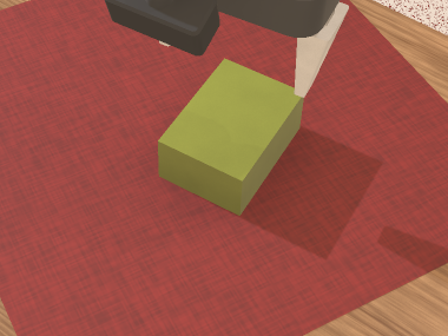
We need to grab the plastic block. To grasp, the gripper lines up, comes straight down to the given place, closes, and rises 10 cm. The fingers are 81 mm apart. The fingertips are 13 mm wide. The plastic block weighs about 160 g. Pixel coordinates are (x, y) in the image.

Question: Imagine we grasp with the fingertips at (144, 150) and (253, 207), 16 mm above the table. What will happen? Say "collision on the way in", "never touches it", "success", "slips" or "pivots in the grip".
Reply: success
